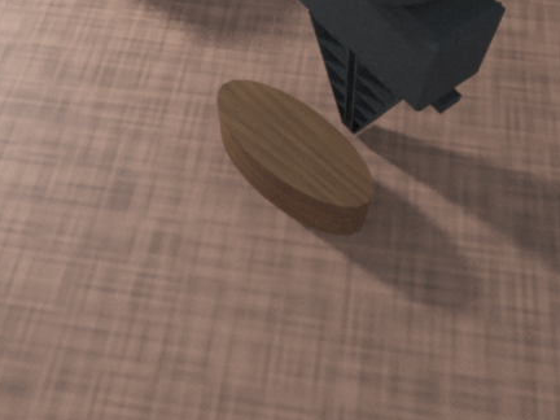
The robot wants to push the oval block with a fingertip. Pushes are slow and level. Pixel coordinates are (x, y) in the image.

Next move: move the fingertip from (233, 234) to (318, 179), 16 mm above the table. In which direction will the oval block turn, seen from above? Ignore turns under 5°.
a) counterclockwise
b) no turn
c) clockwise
a

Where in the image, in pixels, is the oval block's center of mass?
(291, 156)

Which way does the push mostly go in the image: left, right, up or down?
right
